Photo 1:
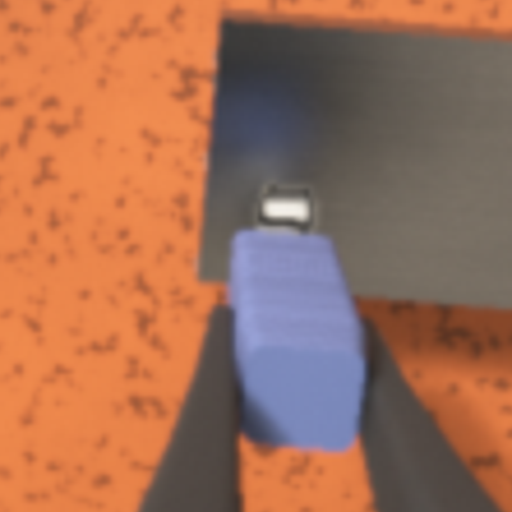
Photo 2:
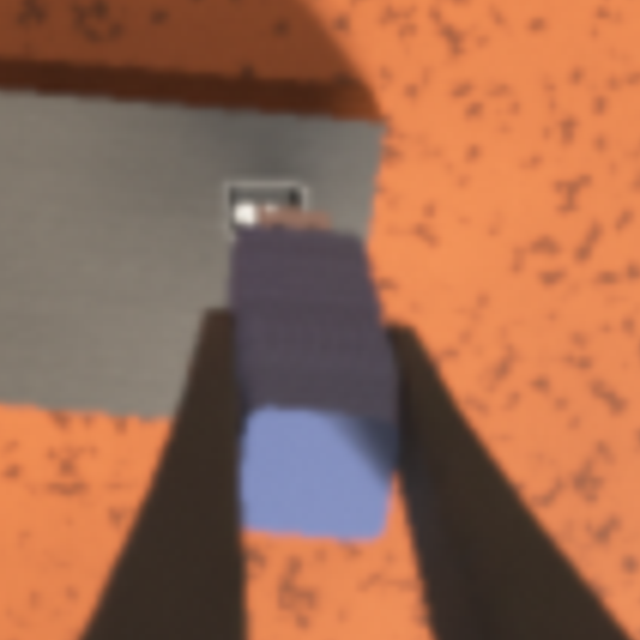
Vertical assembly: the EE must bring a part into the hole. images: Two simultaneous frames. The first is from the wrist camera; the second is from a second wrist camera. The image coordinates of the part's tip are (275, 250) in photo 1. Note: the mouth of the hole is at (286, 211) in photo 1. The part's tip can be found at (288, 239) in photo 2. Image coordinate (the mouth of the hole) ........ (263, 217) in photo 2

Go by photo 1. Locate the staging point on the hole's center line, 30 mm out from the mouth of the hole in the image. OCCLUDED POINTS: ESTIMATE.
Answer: (301, 276)
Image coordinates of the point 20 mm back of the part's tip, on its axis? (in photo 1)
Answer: (284, 299)
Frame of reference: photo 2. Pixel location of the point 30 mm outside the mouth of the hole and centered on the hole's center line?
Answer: (273, 328)
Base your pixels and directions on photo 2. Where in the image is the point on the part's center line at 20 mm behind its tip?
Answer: (297, 317)
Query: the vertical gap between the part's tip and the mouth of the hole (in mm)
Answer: 12.2
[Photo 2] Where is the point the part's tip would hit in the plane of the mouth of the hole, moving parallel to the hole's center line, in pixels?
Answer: (283, 199)
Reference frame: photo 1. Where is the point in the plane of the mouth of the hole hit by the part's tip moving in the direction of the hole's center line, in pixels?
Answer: (271, 225)
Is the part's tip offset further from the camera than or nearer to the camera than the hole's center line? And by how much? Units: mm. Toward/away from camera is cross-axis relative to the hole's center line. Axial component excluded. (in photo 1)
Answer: 1.7 mm further
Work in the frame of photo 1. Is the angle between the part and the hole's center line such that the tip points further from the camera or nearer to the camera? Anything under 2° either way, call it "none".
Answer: none
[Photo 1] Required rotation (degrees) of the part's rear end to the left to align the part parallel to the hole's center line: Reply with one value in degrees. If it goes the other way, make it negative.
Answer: 0
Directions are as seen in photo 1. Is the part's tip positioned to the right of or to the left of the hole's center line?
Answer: Left
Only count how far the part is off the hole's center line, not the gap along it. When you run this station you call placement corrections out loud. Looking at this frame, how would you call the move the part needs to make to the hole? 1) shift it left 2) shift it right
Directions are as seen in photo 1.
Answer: 2
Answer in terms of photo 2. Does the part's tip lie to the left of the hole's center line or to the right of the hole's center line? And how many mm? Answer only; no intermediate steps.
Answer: 2.5 mm right
